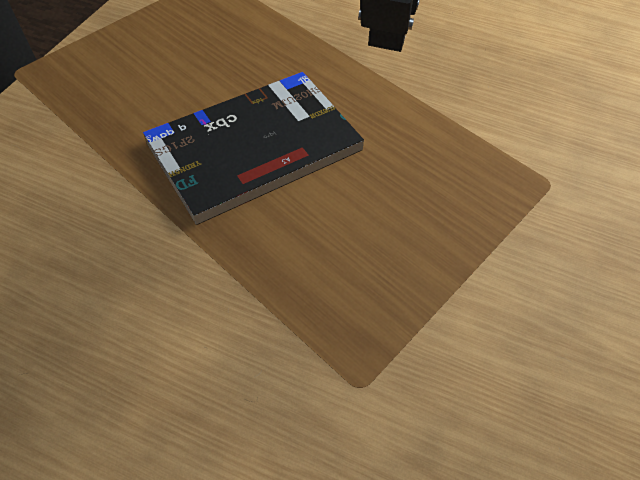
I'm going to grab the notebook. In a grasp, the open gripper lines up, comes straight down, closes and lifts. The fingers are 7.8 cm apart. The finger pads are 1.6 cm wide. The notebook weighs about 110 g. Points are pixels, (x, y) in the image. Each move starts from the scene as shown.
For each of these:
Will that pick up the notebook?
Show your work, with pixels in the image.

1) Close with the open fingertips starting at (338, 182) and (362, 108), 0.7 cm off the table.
Way in: clear.
The fingers overlap it by 0.5 cm from their tips.
They meet a corner or a slope.
That's too steep for friction to hold.
Answer: No.

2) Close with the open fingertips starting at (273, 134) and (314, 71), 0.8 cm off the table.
Way in: a finger hits the notebook at (282, 134).
Answer: No.
